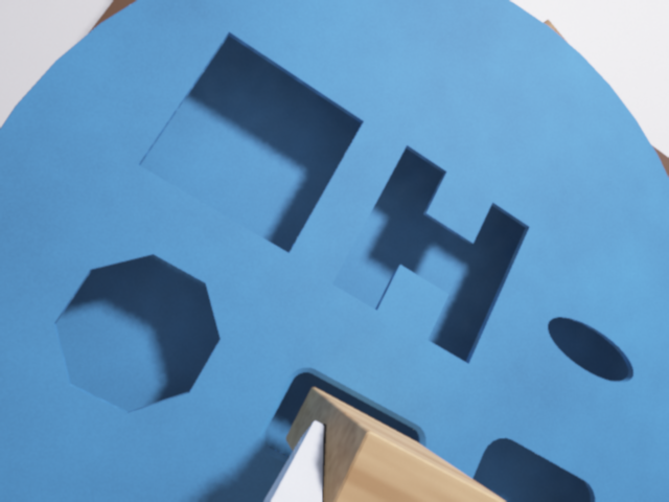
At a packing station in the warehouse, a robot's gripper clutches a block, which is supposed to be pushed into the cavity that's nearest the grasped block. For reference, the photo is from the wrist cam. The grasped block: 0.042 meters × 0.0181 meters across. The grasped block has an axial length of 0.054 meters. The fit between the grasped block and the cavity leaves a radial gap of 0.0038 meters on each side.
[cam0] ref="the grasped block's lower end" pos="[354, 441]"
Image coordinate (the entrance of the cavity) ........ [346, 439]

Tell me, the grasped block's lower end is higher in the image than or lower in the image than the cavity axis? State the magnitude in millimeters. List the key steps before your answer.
Leading end at [354, 441], cavity at [346, 439]
Gap along the axis ≈ 1.2 mm
Pushed straight in, it lands at [353, 440]
Its miss has a component of 1.7 px down in the image
Scale that way ≈ 3.23 px/mm
Offset = 1.7 / 3.23 = 0.5 mm
Answer: lower, 0.5 mm
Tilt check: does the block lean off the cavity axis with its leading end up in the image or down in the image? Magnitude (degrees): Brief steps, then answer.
Leading end at [354, 441]
30 mm back along its center line: [389, 474]
If it were straight, that would be at [389, 474]
The difference has a component of 0.0 px down in the image
At about 4.0 px/mm, that's 0.0 / 4.0 = 0.0 mm
Its tail end leans asin(0.0 / 30) = 0° that way
Answer: 0°
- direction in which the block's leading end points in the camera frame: [-0.27, 0.11, 0.96]
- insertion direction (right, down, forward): [-0.27, 0.11, 0.96]
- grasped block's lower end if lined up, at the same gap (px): [348, 440]
